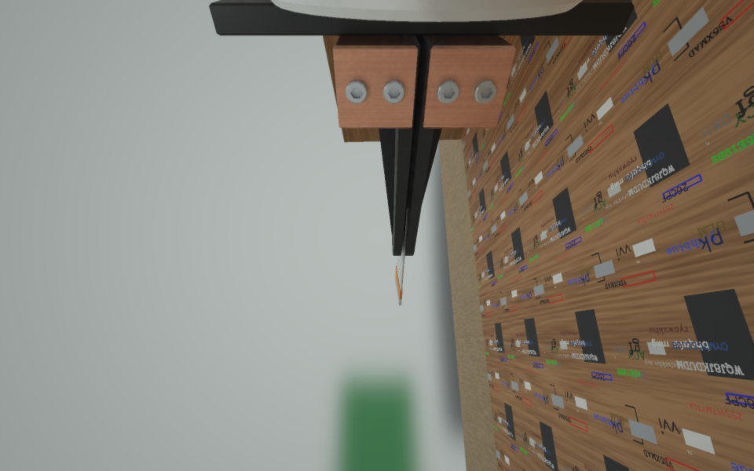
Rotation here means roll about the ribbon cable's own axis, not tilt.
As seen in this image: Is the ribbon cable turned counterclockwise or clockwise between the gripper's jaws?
Counterclockwise
